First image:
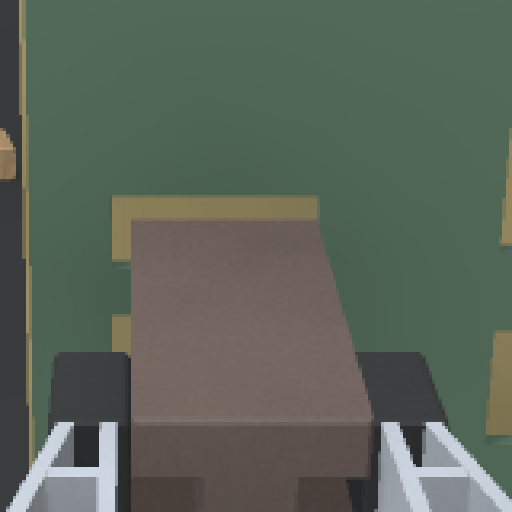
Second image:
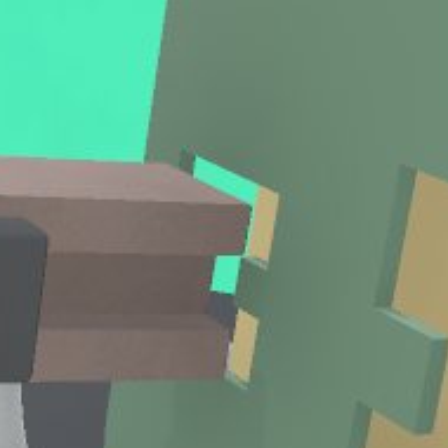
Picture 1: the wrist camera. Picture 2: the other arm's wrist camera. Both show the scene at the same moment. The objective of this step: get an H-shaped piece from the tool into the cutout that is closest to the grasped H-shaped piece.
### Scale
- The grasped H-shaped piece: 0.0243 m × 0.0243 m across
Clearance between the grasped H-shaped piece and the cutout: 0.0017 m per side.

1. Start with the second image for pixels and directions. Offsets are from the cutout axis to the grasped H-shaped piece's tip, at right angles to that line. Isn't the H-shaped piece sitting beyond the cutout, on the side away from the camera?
No
